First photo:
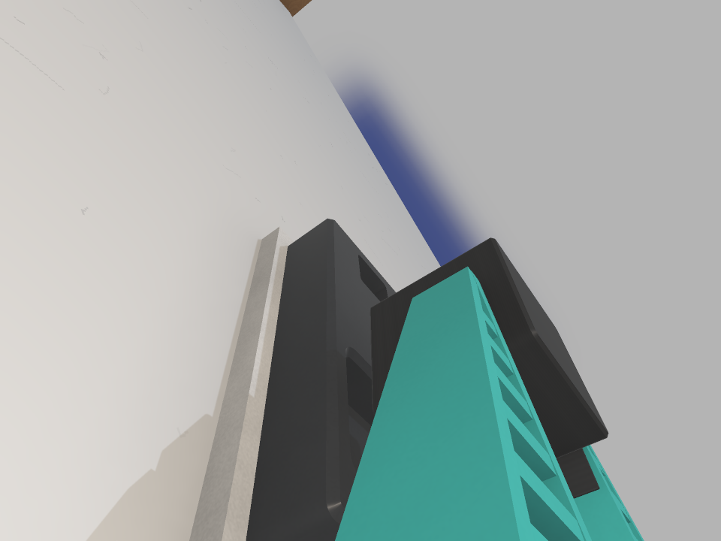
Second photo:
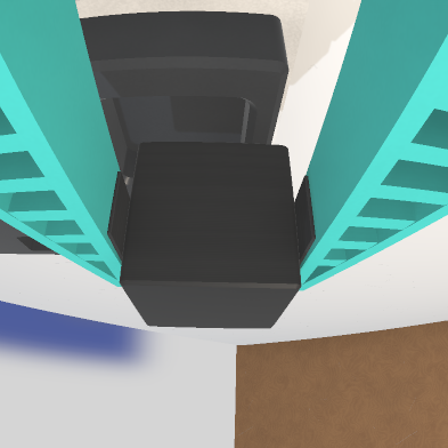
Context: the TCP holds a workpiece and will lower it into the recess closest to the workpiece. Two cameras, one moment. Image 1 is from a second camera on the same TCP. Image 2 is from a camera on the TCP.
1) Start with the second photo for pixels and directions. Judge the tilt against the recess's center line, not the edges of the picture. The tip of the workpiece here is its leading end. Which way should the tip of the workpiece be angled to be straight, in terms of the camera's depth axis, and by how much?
Toward the camera, 4°

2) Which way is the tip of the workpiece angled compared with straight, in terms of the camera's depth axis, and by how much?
Away from the camera, 4°
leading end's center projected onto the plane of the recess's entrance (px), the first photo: (373, 419)
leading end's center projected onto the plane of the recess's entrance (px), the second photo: (213, 149)
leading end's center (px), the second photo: (212, 183)
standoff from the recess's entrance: 12.3 mm

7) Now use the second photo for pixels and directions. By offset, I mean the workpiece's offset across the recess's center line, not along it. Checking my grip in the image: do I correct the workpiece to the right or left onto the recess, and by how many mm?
Left, 11.4 mm
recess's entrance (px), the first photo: (397, 443)
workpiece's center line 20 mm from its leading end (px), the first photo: (480, 363)
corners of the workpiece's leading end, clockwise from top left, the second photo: (141, 141), (285, 145), (266, 216), (157, 214)
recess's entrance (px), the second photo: (176, 147)
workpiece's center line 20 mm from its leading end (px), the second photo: (211, 245)
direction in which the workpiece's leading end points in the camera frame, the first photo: [-0.80, 0.50, 0.33]
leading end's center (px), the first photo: (412, 397)
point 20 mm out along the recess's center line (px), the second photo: (171, 205)
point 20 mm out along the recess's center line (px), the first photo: (460, 409)
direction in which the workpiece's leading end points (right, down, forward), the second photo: [0.02, -0.93, 0.36]

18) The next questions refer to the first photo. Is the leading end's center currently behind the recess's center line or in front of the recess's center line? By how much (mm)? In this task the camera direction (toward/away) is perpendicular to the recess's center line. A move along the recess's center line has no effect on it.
7.7 mm in front

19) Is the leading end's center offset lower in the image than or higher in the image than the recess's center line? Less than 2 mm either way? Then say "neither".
higher

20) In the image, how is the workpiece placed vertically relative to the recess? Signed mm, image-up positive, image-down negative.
+8.4 mm
